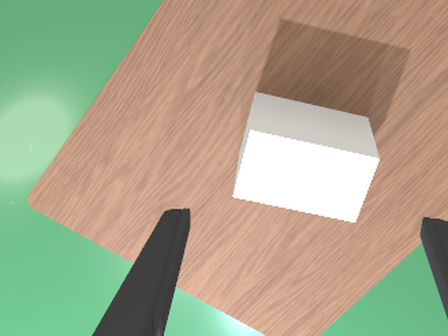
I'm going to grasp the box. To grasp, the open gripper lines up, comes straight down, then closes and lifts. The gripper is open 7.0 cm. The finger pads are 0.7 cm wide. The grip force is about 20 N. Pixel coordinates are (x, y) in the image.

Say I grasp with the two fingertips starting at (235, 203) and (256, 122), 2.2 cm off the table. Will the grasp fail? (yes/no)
yes
